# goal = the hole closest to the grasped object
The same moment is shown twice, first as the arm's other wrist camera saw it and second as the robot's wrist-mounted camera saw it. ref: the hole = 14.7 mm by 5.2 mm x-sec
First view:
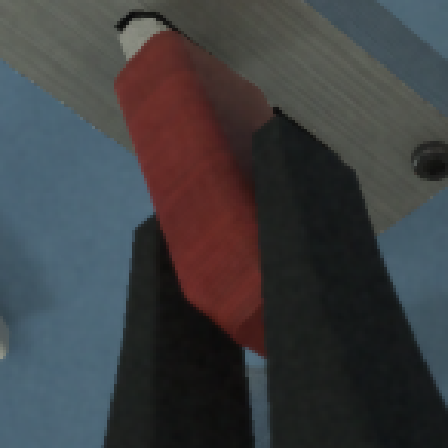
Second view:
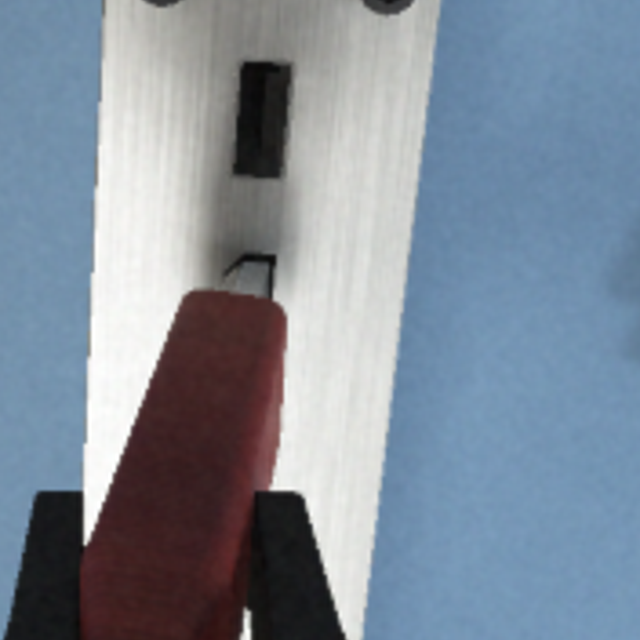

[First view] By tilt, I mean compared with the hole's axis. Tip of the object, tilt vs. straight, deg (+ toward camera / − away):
-7°

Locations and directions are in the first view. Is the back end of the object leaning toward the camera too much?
Yes

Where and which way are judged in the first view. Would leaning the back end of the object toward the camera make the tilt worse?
Yes

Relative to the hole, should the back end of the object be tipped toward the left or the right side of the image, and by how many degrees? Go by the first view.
Toward the left side, 12 degrees
